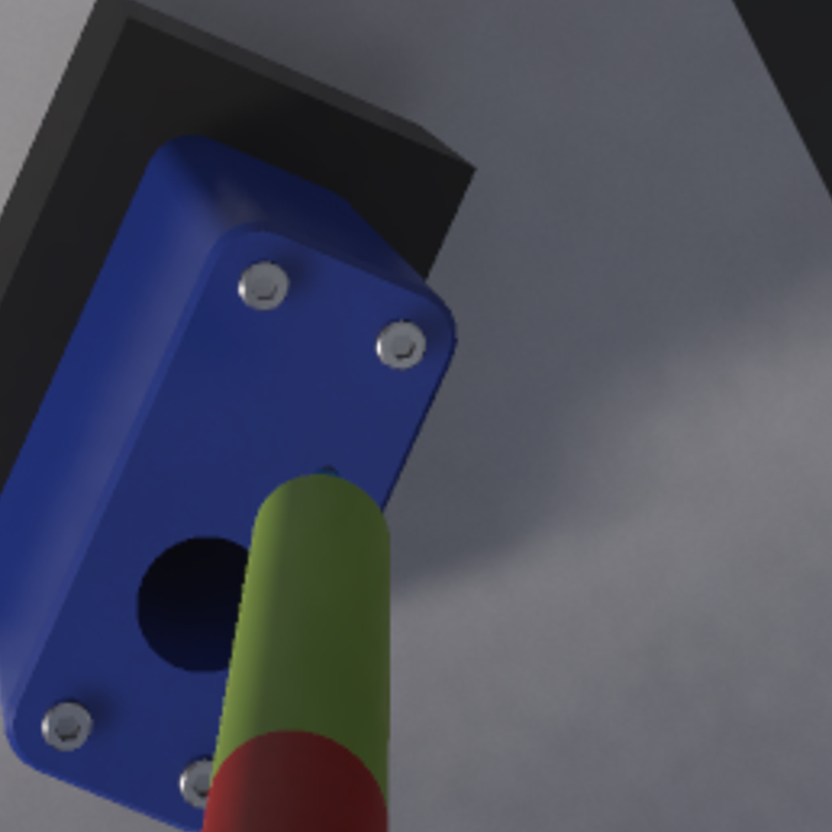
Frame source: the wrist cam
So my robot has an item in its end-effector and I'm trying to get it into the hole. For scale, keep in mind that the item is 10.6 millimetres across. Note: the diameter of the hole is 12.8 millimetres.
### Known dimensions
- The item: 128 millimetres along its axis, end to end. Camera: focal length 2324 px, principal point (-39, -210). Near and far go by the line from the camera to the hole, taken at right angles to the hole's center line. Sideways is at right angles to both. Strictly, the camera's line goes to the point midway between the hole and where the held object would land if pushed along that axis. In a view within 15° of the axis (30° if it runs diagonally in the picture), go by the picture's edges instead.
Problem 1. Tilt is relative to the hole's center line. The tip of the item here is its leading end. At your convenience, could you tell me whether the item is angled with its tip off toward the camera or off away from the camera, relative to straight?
Away
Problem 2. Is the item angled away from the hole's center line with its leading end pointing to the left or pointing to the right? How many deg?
right, 12°
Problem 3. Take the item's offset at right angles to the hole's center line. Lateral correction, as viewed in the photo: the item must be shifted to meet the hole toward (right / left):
Left
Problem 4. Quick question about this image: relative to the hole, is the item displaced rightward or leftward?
It's displaced rightward.
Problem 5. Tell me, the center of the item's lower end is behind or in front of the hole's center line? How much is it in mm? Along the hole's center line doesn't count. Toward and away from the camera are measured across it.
in front, 12.2 mm
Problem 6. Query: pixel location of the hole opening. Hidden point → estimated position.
(205, 604)
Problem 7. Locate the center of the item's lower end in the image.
(327, 471)
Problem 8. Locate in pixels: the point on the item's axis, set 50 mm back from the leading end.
(304, 730)
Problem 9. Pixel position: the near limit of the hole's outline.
(175, 544)
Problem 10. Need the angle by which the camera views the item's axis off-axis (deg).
19°
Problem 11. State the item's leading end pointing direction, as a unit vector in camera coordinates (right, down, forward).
[0.18, -0.04, 0.98]
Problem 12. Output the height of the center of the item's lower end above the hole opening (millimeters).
15.3 mm
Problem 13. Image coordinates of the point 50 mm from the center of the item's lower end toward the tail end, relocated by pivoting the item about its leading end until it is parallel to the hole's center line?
(492, 737)
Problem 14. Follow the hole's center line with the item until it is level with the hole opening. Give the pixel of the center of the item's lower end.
(292, 415)
